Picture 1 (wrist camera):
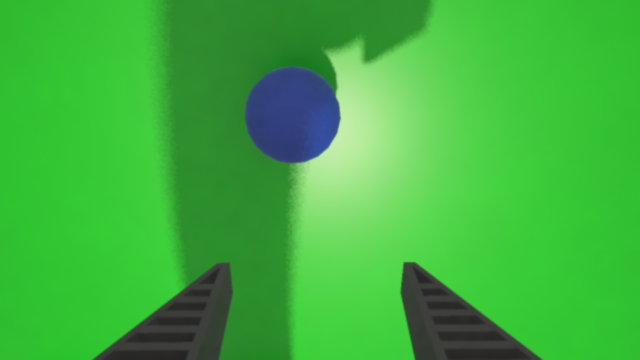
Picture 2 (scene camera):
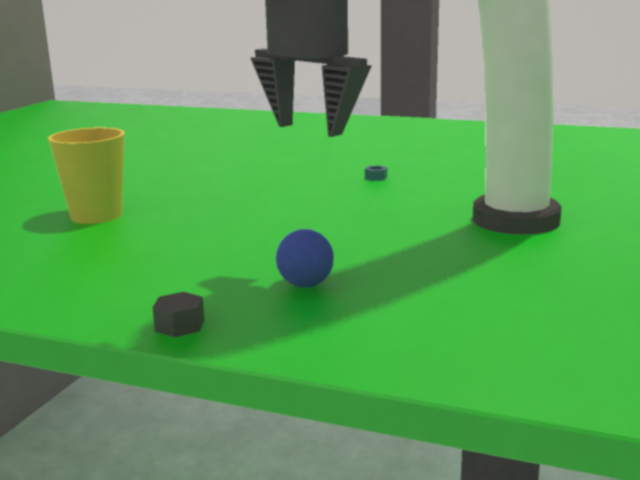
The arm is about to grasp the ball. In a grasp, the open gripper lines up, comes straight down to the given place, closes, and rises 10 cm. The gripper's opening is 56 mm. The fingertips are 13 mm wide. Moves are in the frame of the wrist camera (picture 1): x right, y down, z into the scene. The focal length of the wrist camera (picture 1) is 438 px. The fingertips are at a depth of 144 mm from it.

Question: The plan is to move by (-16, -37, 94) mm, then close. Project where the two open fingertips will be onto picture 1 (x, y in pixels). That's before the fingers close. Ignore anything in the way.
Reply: (237, 171) and (340, 171)

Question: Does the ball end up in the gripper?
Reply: No.
